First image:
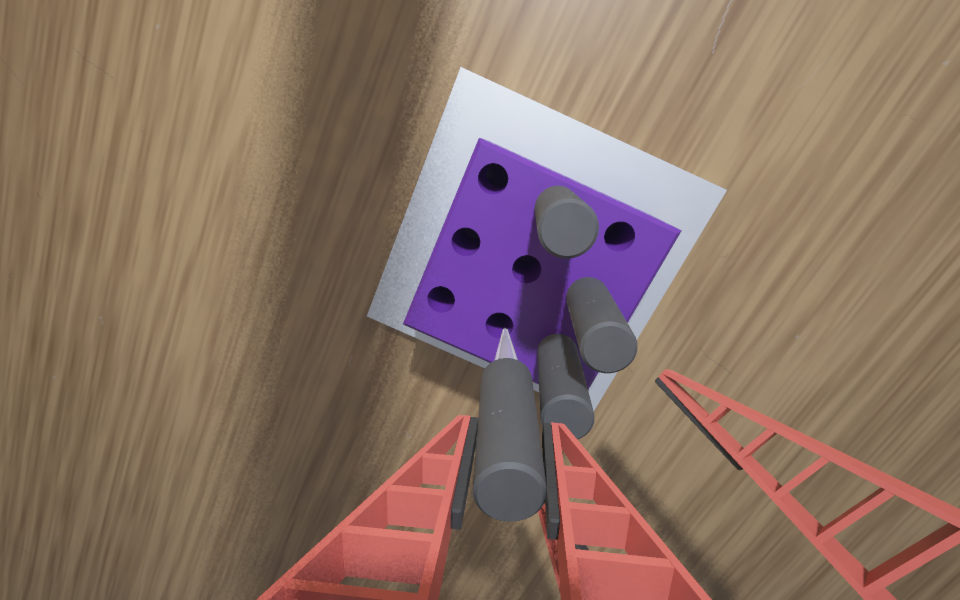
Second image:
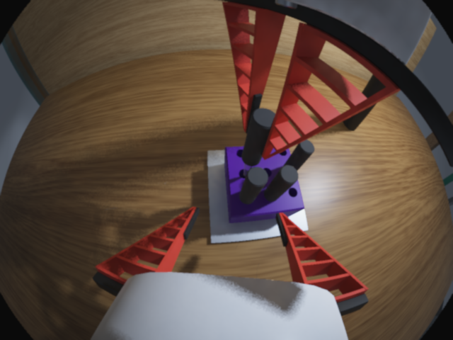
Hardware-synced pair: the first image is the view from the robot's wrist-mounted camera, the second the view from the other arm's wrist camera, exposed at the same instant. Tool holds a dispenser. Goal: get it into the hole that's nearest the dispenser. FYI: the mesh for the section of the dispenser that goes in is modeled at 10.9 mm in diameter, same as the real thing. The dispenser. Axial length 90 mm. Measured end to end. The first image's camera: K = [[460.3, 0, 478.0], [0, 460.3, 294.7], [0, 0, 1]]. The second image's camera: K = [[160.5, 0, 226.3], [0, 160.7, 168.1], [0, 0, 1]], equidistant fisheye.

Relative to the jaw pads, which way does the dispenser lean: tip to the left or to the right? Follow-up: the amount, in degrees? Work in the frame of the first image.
left, 3°

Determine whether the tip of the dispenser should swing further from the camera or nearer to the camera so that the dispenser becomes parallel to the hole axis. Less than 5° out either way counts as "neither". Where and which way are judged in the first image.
neither

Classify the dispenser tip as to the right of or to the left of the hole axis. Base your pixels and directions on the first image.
right

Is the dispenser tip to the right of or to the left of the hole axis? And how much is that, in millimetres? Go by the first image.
right, 2.7 mm
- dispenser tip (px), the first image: [505, 330]
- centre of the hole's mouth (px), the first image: [499, 325]
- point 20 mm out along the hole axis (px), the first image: [496, 344]
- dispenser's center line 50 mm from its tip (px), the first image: [507, 396]
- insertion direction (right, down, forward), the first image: [0.10, -0.29, 0.95]
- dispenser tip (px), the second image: [244, 175]
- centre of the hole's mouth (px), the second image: [243, 173]
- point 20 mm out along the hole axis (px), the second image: [246, 164]
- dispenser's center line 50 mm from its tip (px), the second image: [253, 151]
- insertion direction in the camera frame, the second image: [-0.04, 0.46, 0.89]
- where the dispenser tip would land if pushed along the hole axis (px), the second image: [244, 176]
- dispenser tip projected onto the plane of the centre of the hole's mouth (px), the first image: [505, 328]

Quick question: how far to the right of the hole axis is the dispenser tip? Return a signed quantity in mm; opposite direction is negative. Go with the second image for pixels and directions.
+1.0

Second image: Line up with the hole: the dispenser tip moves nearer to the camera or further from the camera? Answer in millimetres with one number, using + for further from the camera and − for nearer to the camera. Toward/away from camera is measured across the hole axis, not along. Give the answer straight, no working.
+2.6

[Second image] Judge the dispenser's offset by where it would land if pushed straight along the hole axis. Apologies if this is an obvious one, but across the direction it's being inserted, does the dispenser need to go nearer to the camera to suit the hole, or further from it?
further
